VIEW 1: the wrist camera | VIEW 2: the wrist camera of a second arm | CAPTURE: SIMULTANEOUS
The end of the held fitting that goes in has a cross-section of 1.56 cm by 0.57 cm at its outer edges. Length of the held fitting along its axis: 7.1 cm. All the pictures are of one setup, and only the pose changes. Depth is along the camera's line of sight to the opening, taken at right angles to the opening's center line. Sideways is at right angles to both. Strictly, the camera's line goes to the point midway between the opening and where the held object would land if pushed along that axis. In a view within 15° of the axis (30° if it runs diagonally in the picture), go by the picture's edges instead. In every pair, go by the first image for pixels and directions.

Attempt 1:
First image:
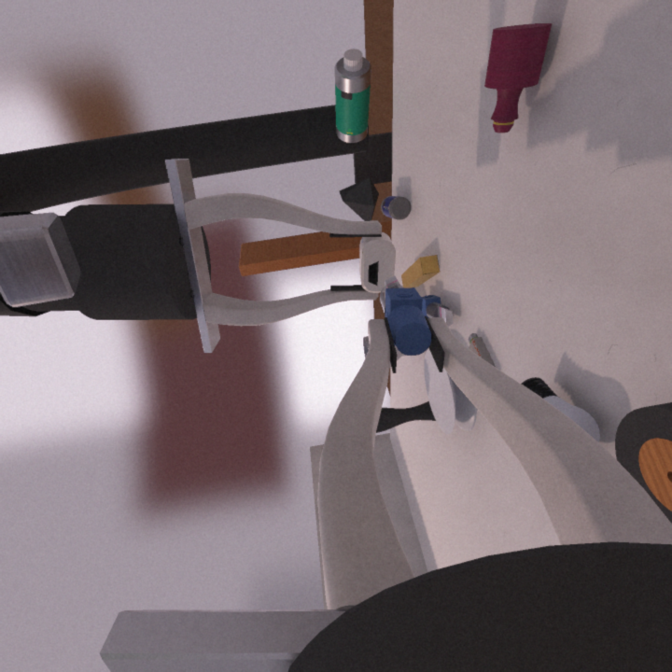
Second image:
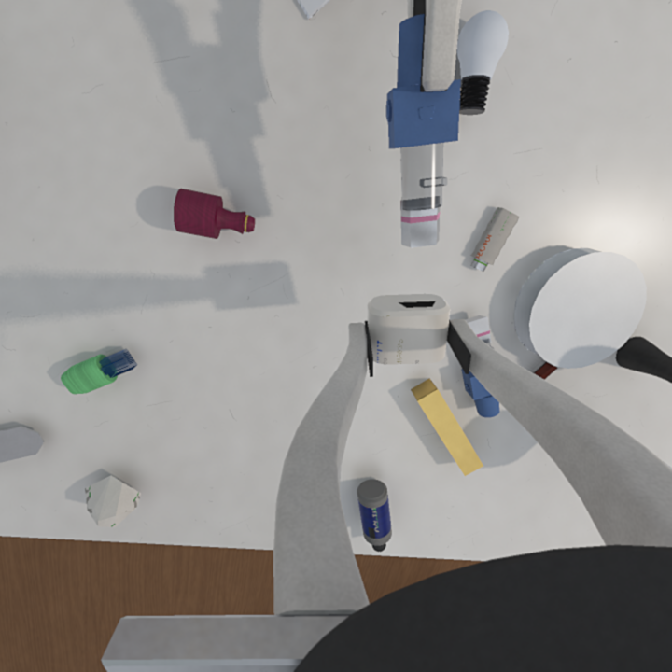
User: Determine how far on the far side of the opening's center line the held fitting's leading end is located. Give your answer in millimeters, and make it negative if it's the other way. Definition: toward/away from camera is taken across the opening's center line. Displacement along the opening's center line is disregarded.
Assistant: 3.8
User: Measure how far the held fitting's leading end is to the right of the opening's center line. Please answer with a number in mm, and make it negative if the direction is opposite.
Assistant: 6.7
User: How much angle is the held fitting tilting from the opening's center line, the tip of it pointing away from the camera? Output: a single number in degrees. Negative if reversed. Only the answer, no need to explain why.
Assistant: 3.3
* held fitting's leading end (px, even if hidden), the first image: (389, 288)
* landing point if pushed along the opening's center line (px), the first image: (385, 276)

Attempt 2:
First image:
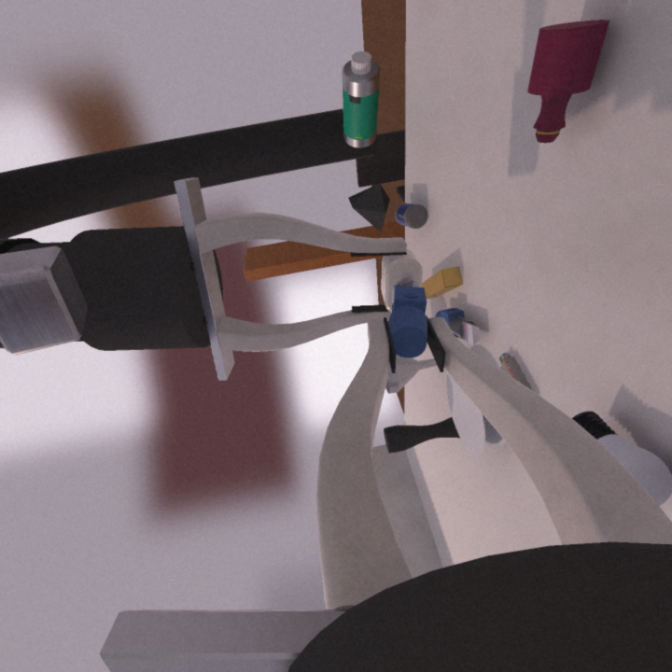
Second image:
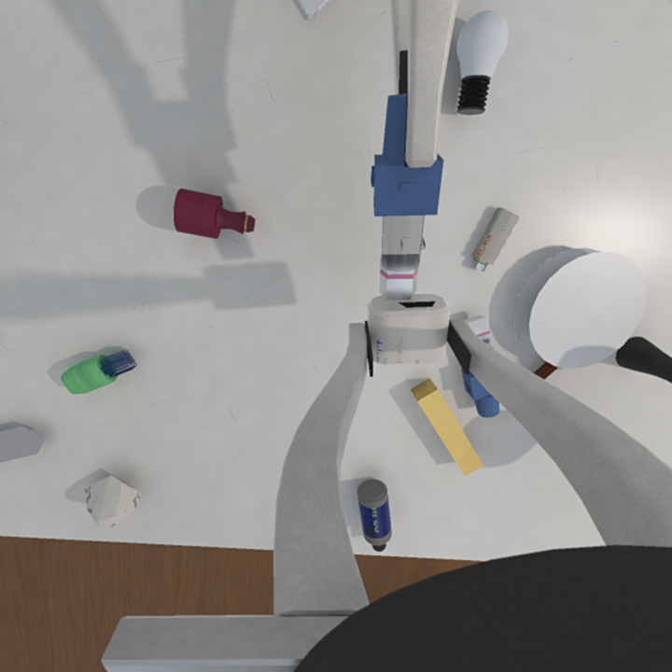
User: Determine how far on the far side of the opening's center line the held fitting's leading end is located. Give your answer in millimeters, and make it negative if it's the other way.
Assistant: -5.9
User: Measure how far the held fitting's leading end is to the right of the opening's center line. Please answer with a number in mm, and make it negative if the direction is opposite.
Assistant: 6.3
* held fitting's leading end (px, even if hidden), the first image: (405, 282)
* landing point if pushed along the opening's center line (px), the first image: (404, 281)

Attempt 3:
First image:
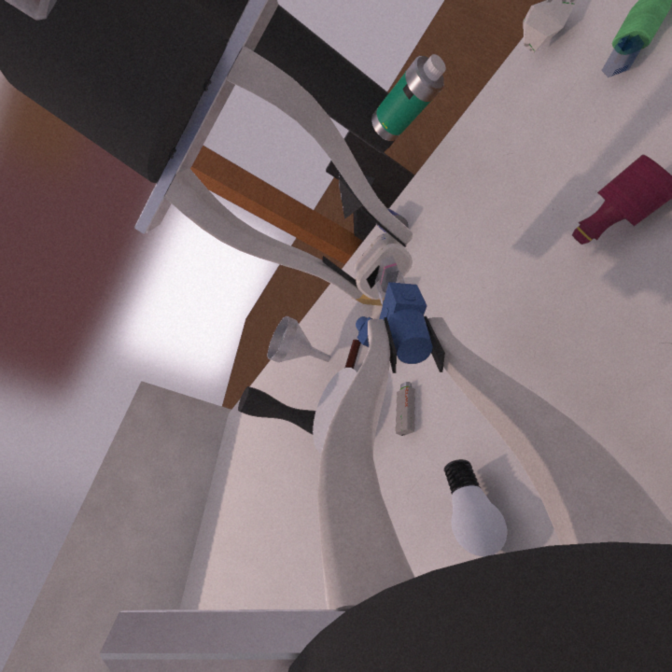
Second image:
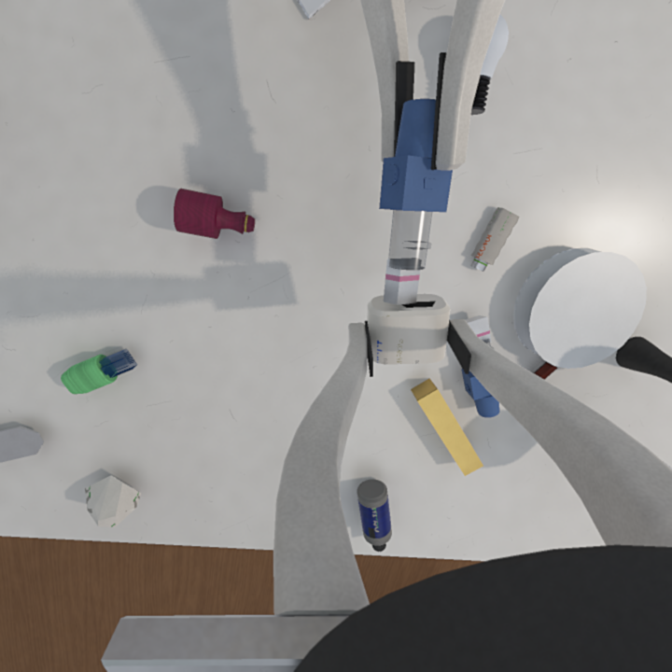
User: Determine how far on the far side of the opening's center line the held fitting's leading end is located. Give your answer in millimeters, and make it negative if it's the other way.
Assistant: -3.4
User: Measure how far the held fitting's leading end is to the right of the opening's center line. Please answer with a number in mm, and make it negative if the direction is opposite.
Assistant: 5.8
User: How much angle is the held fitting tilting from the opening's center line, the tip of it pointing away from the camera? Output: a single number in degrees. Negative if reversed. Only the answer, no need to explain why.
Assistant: -9.0
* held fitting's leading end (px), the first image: (384, 267)
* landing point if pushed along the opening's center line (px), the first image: (383, 266)

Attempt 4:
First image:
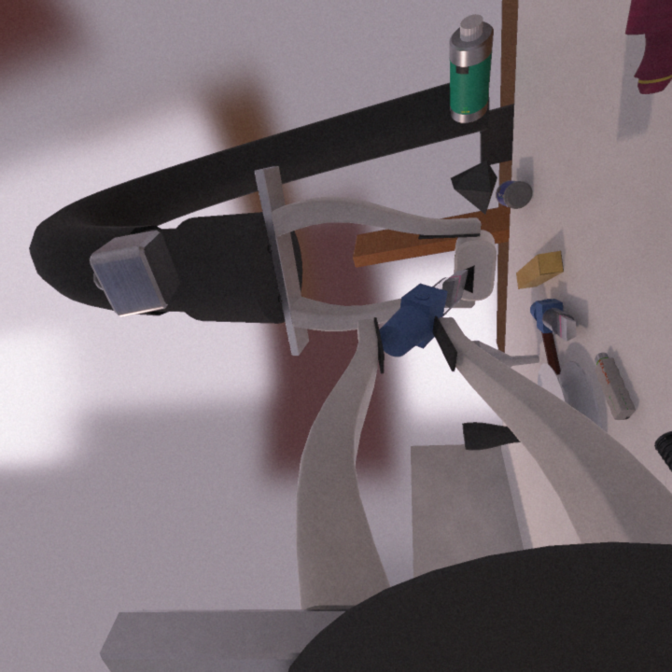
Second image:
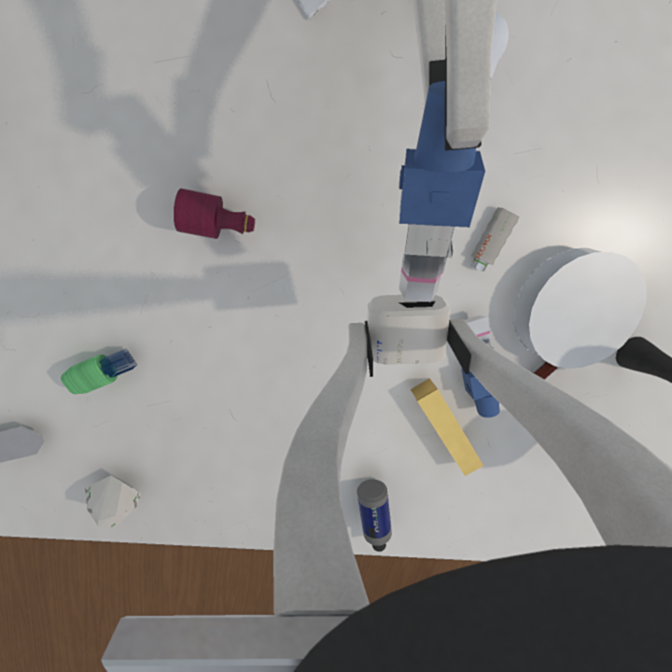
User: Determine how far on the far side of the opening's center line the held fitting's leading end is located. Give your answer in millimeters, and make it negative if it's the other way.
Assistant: -1.2
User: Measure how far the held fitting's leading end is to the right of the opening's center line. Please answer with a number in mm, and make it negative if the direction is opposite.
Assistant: -3.8
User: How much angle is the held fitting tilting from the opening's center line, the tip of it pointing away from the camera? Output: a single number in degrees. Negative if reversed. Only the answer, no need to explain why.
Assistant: -0.6
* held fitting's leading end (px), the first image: (460, 281)
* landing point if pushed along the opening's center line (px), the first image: (460, 277)

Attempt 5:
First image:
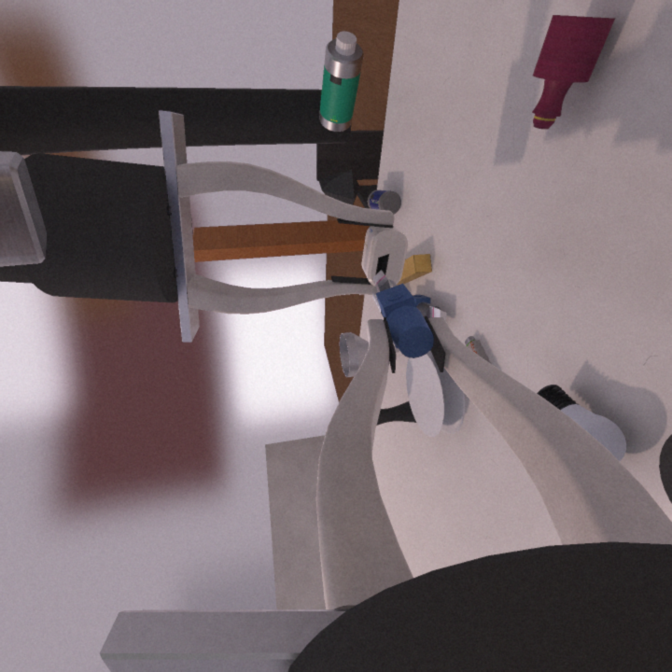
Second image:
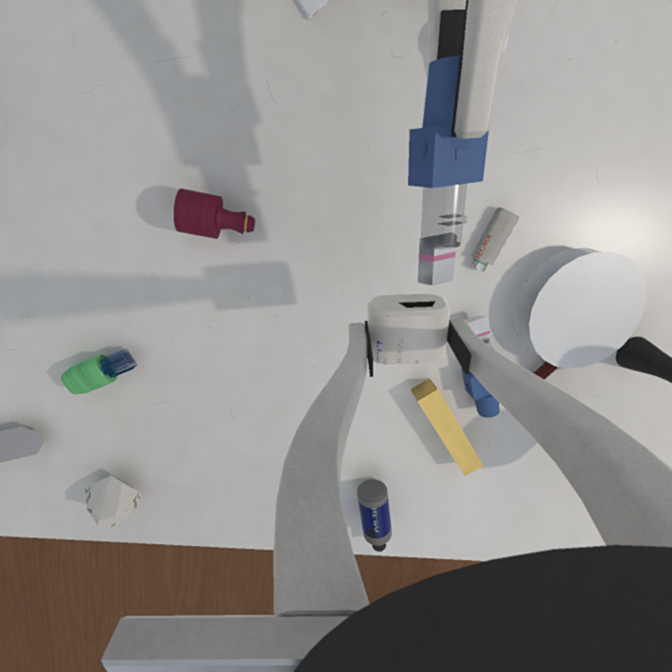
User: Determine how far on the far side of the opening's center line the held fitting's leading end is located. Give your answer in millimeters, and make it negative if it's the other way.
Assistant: 4.0
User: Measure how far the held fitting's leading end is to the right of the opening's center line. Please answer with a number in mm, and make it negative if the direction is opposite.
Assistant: -5.9
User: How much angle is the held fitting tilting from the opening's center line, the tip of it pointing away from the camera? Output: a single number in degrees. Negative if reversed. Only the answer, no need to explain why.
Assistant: 0.8
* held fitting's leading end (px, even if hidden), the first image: (380, 283)
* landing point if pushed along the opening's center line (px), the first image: (376, 277)
